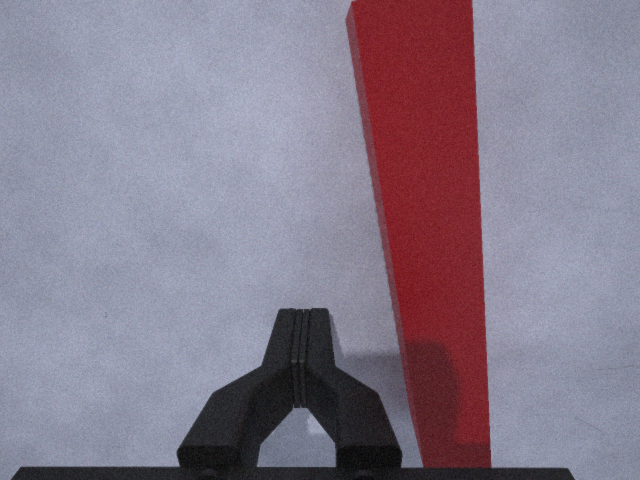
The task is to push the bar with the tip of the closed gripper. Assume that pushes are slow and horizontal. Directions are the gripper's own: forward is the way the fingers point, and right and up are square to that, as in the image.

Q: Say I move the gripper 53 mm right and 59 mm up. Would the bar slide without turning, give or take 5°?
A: No.

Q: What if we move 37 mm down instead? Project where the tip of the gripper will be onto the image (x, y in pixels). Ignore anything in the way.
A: (307, 399)
